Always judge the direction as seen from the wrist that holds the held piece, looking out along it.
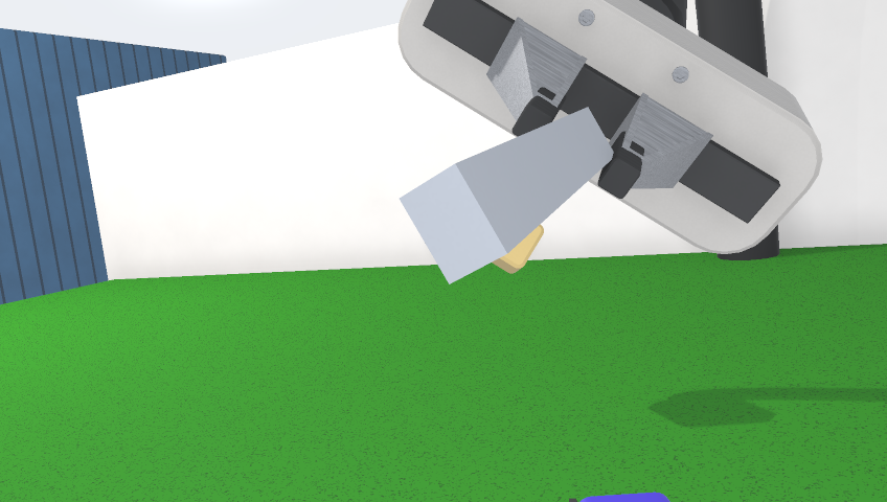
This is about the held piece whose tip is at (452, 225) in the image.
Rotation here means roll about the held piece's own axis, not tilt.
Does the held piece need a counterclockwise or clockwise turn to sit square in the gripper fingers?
clockwise
